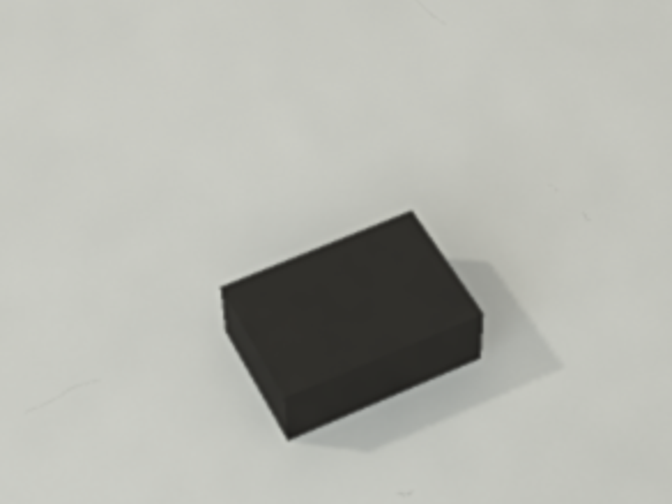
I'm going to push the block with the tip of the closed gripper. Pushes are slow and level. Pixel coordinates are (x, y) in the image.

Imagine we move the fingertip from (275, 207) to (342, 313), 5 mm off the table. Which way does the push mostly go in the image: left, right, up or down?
down

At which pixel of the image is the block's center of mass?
(351, 322)

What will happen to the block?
It slides along with almost no turn.
